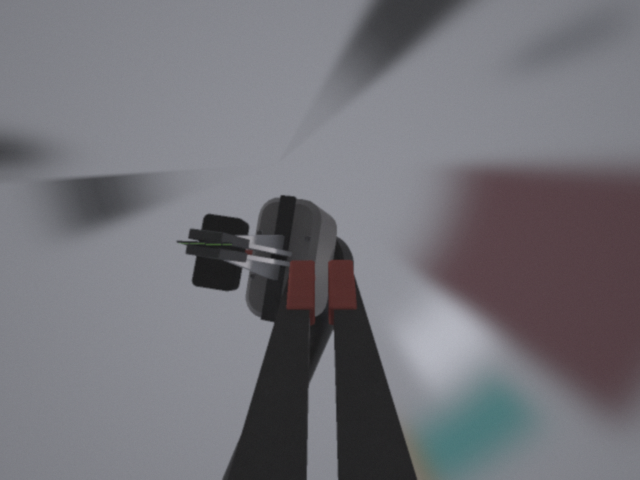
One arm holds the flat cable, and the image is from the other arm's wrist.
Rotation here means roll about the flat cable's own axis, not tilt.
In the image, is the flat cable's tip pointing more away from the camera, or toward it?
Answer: Toward
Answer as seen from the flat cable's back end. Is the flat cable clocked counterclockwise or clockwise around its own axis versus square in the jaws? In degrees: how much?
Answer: 7° clockwise
